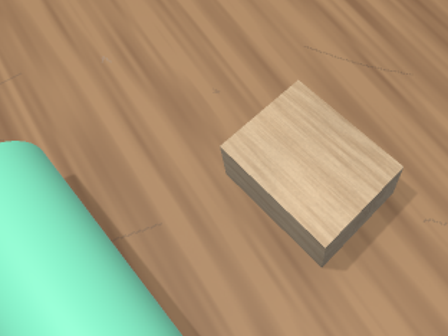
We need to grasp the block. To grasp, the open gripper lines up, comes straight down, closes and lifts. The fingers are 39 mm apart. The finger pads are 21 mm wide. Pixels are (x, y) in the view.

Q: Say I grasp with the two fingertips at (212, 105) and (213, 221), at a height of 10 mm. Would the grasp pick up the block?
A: No.
